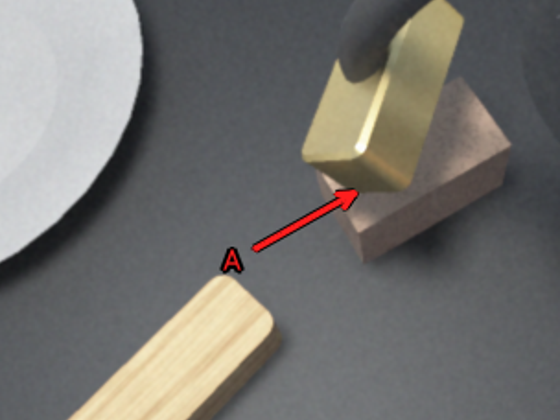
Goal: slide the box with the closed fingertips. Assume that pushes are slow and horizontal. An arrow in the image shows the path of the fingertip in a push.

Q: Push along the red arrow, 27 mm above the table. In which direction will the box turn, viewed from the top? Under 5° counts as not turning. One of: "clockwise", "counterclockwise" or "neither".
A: neither
